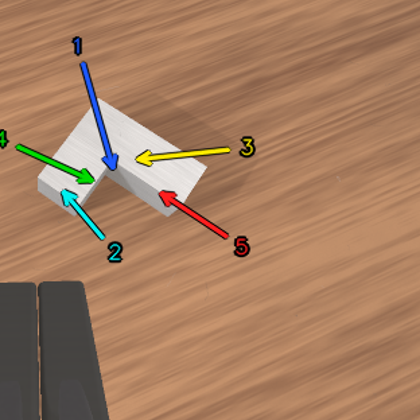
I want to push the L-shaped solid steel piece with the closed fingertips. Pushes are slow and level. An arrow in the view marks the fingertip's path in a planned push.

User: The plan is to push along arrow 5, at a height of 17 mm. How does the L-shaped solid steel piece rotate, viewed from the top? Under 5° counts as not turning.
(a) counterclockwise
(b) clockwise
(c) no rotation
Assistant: c
